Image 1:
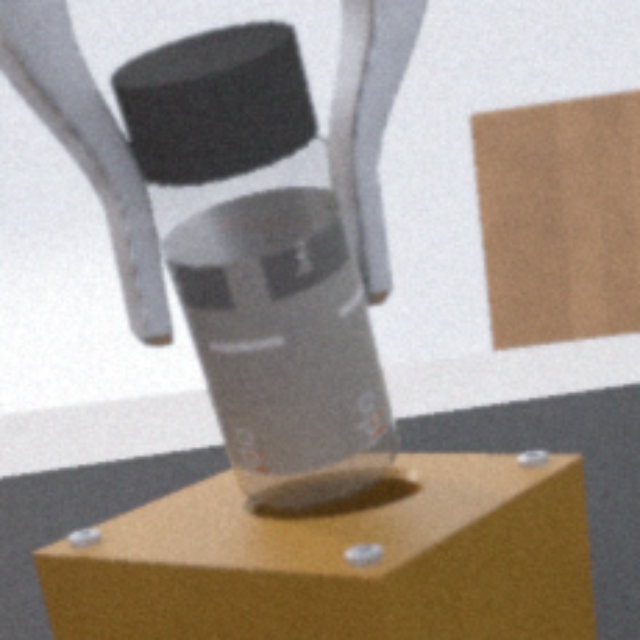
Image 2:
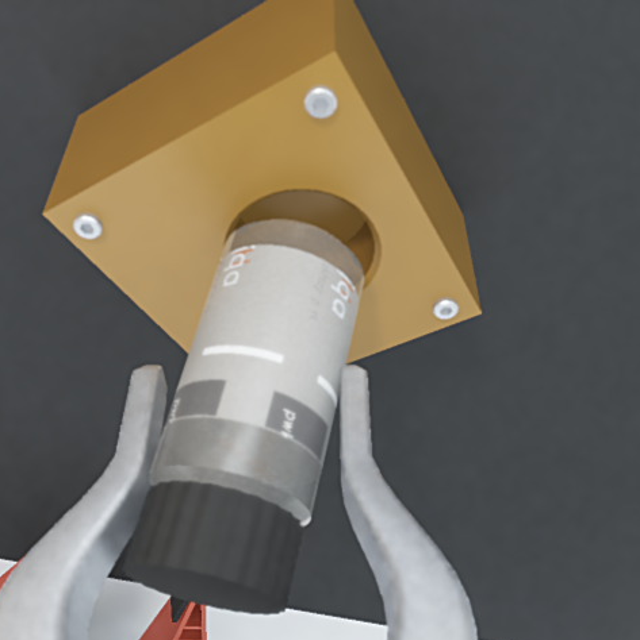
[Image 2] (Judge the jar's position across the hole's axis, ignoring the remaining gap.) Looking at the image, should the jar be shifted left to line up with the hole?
No

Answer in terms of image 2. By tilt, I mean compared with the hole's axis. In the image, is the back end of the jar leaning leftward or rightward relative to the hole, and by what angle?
Leftward, 11°

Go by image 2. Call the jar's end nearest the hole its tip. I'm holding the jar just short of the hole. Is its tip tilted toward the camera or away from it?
Toward the camera.

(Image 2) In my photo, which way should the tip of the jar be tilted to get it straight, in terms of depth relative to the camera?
Away from the camera

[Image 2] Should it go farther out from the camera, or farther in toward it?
Farther out from the camera, 1.6 mm.
